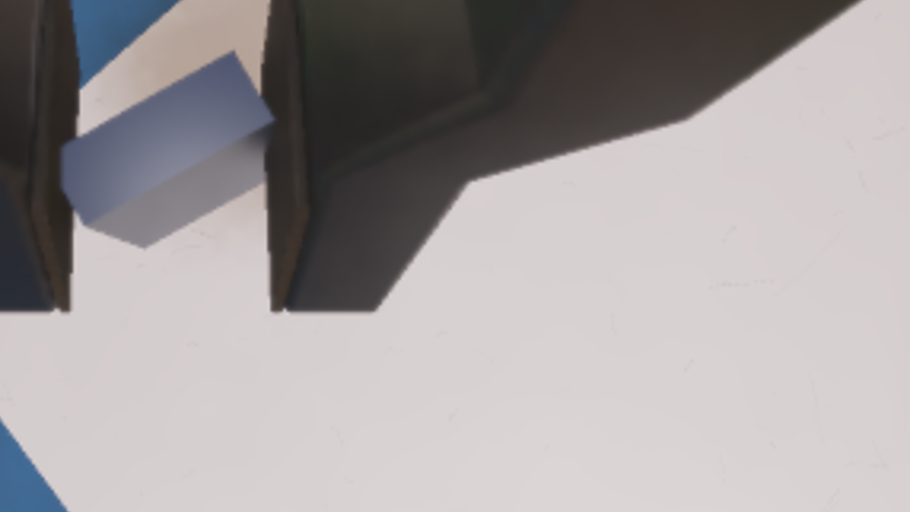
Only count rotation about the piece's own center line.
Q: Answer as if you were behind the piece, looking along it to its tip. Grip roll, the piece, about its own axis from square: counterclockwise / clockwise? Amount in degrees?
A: Counterclockwise, 29°
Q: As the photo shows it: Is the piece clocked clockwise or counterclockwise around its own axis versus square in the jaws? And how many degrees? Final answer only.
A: Counterclockwise, 29°
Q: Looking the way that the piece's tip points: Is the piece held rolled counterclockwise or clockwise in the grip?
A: Counterclockwise
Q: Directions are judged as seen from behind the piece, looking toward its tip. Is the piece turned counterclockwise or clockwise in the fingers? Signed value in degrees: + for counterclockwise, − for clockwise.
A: 29
